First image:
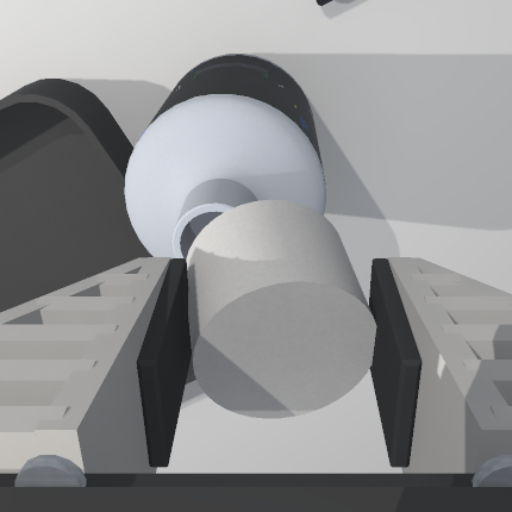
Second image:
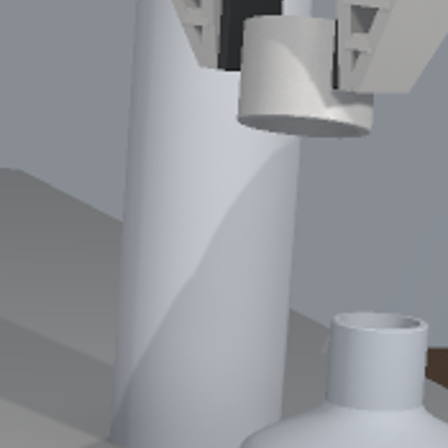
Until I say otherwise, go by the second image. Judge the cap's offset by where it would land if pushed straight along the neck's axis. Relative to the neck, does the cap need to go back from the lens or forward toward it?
Back from the lens, 3.0 mm.

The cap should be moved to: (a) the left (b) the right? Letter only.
b

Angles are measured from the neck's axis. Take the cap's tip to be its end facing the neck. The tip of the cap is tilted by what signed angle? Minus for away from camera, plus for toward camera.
+14°

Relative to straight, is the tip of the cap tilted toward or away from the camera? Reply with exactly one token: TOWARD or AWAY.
TOWARD

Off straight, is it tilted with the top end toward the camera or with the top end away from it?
Top away
